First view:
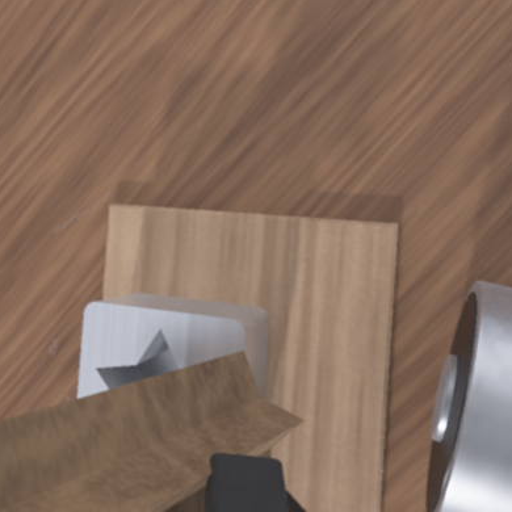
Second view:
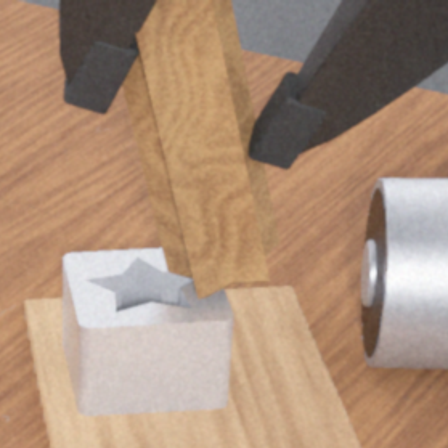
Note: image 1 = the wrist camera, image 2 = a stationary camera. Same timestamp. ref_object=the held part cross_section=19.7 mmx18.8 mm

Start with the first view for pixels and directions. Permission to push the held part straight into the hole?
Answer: No. Swing the held part's back end 15° right, pivoting on its tip. Move the held part 13.8 mm left and 1.4 mm up in the image. Then slide it straight in.
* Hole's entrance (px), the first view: (155, 400)
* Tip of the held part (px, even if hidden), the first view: (241, 422)
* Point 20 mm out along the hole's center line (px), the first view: (94, 439)
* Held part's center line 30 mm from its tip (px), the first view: (100, 489)
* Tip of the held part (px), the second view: (227, 272)
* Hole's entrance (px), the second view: (146, 285)
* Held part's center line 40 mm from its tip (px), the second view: (180, 59)
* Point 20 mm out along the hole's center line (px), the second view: (150, 178)
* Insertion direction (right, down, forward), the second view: [0.03, 0.80, 0.60]
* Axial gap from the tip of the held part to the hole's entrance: 2.0 mm
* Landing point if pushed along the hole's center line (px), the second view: (226, 282)
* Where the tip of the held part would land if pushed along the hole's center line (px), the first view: (244, 418)
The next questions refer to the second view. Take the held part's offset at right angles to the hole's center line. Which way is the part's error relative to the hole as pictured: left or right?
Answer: Right
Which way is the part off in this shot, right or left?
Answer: It's off to the right.
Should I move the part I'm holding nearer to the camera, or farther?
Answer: I should move it nearer.
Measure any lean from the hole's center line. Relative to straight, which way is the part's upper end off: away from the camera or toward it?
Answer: Its upper end is off toward the camera.
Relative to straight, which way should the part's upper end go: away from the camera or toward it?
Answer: Its upper end should go away from the camera.
